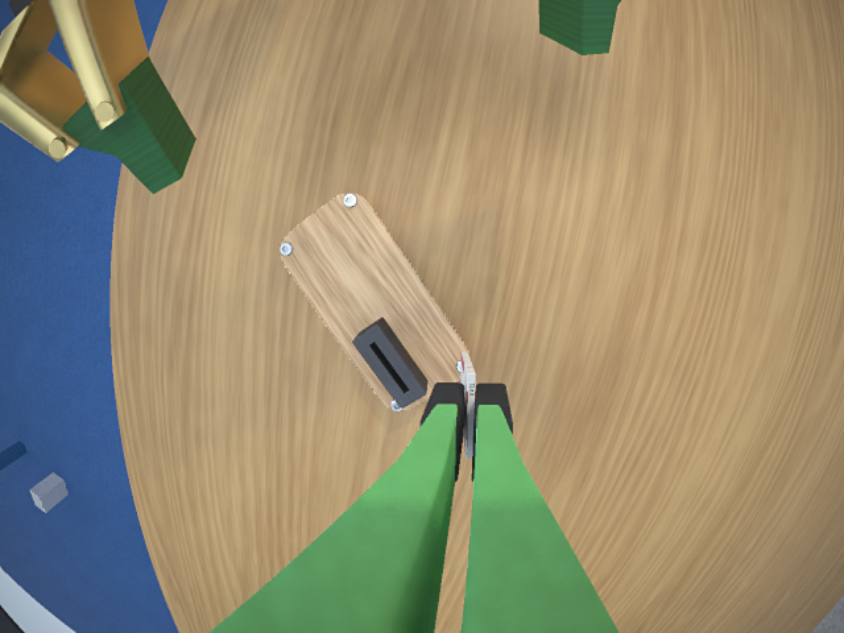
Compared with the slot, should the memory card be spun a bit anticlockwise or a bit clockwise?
anticlockwise

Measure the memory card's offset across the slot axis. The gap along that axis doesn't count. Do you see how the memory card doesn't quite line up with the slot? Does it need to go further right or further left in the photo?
It needs to go further left.

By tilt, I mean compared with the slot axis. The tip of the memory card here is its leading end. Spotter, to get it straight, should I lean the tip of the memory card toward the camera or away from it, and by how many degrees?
Toward the camera, 8°

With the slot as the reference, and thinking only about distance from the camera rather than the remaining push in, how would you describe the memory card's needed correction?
Further from the camera

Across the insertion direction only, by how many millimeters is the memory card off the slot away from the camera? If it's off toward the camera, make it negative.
-6 mm

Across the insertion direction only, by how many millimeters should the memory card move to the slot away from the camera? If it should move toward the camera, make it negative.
+6 mm
